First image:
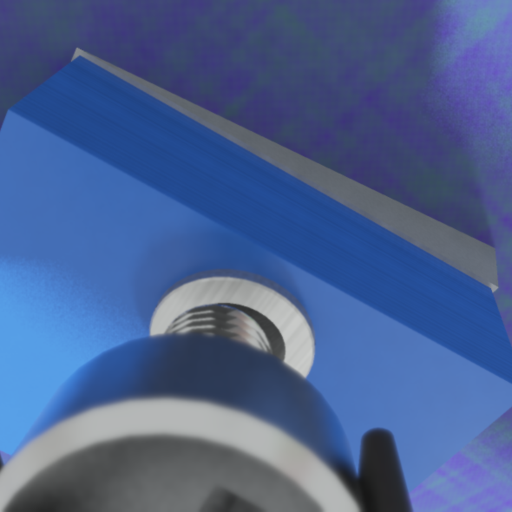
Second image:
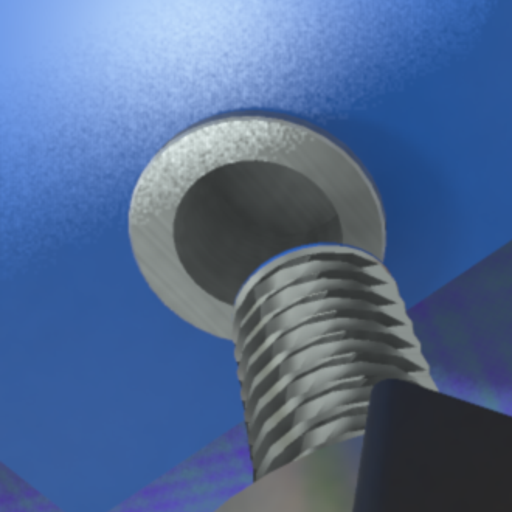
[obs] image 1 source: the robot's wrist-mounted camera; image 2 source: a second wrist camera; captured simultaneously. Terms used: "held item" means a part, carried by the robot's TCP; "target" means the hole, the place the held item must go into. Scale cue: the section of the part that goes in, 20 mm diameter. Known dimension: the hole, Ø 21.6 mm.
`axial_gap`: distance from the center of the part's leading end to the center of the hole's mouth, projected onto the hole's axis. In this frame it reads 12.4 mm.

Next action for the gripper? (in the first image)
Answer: Tilt the part's rear end 19.0 degrees away from the viewer, pivoting on its tip. Shift the part 2 mm to the right and 9 mm away from the viewer. Then guide it straight in.

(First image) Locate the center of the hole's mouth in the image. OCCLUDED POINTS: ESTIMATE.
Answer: [230, 347]

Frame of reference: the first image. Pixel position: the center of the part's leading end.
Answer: [215, 356]

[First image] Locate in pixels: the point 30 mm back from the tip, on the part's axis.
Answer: [195, 460]

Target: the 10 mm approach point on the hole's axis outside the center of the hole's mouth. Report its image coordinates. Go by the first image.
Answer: [222, 384]

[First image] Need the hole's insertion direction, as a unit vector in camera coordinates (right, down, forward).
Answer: [0.13, -0.48, 0.87]

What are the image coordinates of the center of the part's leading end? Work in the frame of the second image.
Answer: [315, 305]

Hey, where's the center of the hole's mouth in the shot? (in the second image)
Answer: [258, 238]

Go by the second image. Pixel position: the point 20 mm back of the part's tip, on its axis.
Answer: [350, 436]

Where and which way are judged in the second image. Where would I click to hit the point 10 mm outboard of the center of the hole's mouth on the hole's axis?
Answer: [245, 274]

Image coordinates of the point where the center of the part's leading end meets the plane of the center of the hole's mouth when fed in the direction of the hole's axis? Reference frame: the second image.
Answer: [325, 258]

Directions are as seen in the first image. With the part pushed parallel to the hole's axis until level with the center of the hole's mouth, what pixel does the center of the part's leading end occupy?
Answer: [226, 310]

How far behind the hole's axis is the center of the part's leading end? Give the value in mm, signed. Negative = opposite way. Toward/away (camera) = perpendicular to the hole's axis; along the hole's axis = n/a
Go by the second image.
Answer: 0
